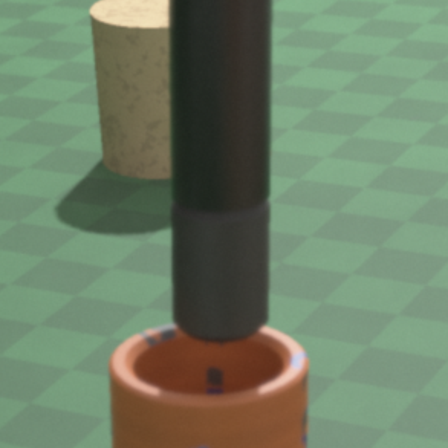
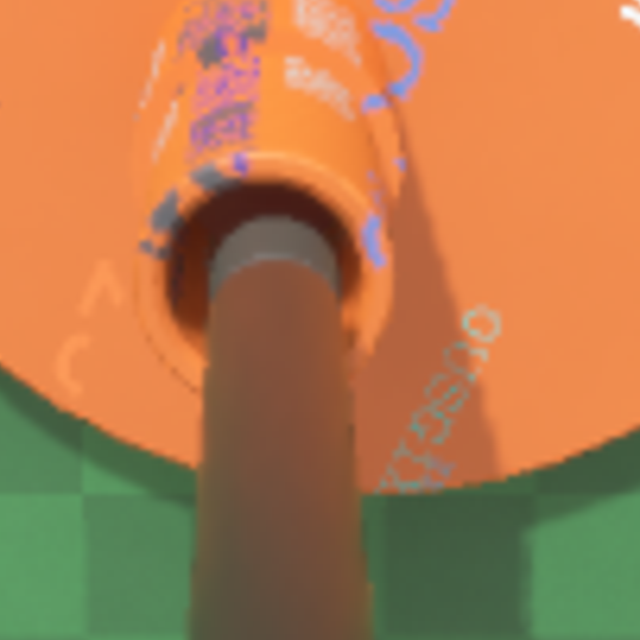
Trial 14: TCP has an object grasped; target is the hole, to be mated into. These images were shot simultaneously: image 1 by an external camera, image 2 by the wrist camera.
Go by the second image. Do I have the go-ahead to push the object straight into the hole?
Yes. It's lined up and straight, so guide it straight in.
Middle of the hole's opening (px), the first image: (208, 358)
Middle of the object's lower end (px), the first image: (220, 327)
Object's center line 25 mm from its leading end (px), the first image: (220, 76)
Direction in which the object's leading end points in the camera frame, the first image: [0.06, 0.89, 0.46]
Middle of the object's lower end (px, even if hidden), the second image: (274, 278)
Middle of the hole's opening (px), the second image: (263, 285)
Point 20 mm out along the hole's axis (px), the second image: (262, 357)
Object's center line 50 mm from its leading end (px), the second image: (277, 486)
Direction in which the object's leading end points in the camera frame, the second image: [-0.01, -0.43, 0.90]
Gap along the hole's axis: 2.9 mm
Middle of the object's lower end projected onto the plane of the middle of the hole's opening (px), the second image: (274, 269)
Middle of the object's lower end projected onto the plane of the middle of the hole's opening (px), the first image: (220, 355)
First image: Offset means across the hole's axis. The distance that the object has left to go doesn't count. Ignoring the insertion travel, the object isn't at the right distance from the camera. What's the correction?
Bring it closer to the camera.
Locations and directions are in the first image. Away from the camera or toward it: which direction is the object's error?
Away from the camera.
